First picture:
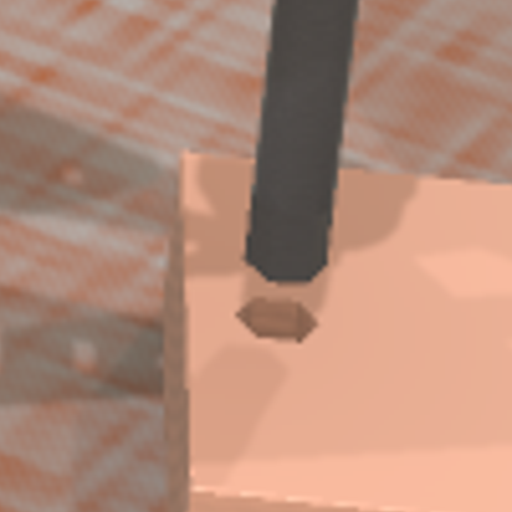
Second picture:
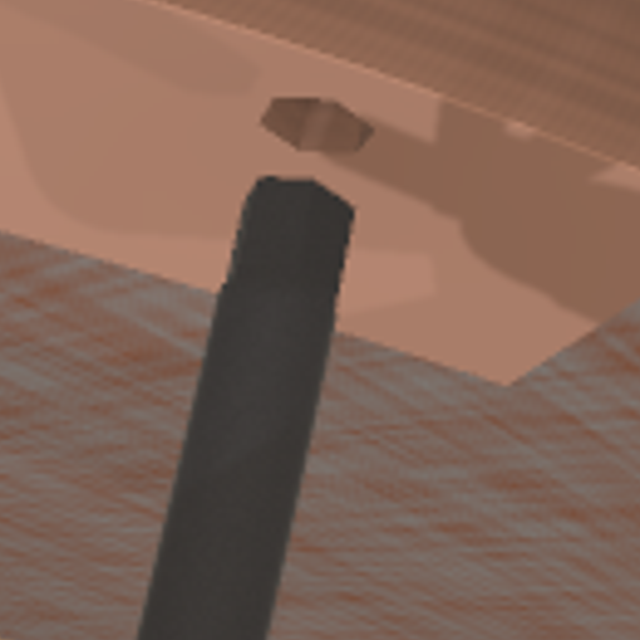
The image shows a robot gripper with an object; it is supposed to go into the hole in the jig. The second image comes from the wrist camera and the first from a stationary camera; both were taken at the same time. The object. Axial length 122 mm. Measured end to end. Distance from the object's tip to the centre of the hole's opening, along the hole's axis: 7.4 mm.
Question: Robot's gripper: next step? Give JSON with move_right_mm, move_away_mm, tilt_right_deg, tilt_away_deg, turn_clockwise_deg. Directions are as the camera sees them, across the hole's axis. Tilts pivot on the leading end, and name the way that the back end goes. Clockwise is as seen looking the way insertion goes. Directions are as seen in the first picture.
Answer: {"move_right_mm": 0.0, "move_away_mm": 0.0, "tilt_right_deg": 1, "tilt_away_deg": 0, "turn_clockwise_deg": 2}
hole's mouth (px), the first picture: [277, 319]
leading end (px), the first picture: [284, 267]
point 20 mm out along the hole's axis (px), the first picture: [297, 176]
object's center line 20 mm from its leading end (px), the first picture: [301, 122]
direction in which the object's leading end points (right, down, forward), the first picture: [-0.03, 0.91, 0.41]
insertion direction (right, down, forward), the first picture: [-0.05, 0.91, 0.41]
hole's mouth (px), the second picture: [316, 126]
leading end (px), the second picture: [300, 199]
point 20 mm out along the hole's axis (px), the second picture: [270, 334]
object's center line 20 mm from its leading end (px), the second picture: [252, 417]
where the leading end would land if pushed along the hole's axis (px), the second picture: [316, 126]
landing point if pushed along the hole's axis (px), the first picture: [277, 319]
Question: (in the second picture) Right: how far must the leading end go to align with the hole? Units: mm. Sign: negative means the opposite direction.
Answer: 0.0
